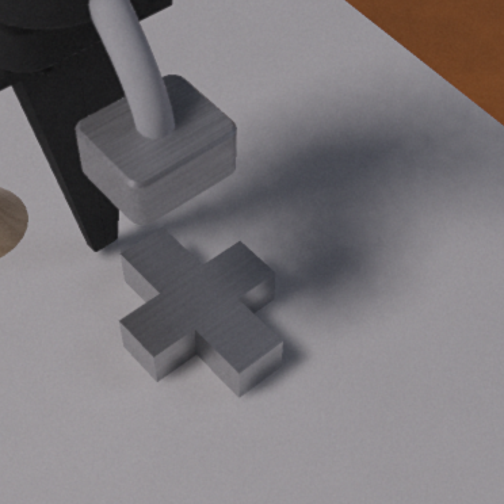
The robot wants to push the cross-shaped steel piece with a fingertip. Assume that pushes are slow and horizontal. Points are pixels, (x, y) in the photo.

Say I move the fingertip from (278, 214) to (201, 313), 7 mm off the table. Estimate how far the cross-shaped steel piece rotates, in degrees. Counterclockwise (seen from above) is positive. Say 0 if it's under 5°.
0
